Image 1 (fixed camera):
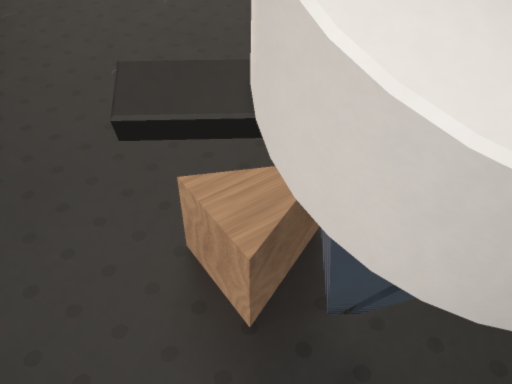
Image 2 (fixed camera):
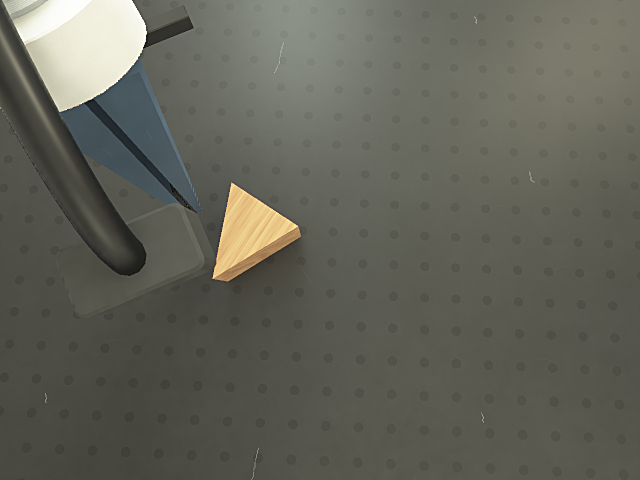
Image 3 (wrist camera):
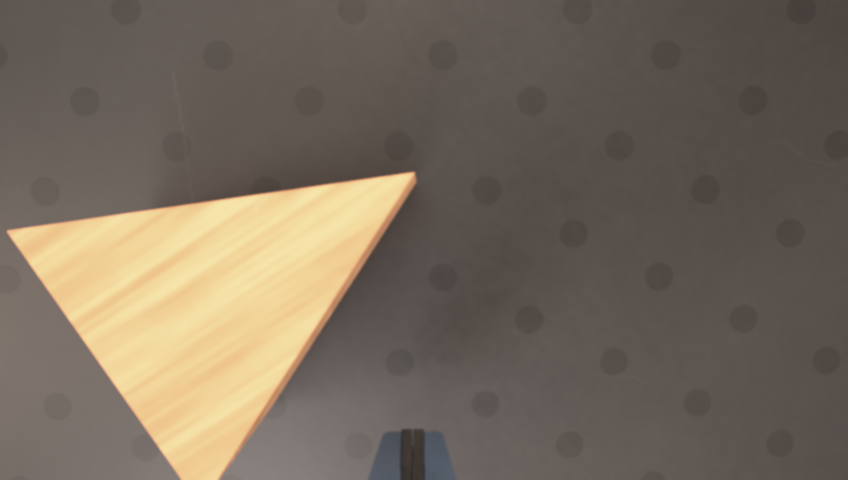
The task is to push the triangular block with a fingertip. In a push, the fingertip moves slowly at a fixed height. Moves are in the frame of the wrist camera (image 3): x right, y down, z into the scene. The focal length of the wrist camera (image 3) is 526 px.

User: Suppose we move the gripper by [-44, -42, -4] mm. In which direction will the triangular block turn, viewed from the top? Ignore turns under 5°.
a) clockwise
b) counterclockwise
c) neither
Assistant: a
